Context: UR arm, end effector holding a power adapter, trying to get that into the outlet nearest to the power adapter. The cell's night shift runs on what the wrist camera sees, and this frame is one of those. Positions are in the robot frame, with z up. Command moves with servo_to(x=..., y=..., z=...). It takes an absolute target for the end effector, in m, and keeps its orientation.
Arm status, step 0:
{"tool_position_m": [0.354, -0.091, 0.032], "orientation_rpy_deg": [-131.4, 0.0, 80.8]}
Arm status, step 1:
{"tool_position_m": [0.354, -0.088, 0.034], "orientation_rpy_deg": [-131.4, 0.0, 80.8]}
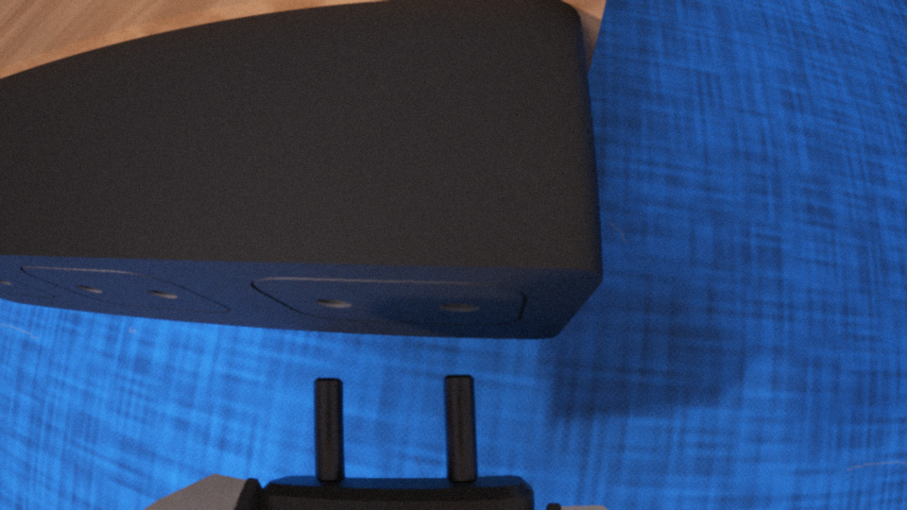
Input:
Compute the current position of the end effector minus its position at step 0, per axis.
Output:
[0.000, 0.003, 0.002]
